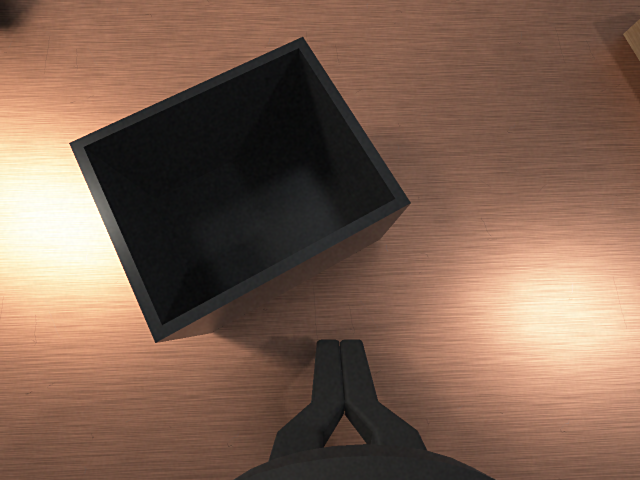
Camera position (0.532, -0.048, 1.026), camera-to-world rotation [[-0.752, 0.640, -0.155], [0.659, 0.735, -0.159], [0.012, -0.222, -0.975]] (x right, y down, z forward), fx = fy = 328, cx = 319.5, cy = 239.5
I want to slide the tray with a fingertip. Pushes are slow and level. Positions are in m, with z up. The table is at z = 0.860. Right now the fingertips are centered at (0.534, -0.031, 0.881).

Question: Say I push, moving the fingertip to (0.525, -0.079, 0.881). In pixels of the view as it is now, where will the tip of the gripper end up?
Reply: (283, 251)

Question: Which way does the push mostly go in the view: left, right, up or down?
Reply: up

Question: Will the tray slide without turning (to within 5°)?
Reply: Yes.
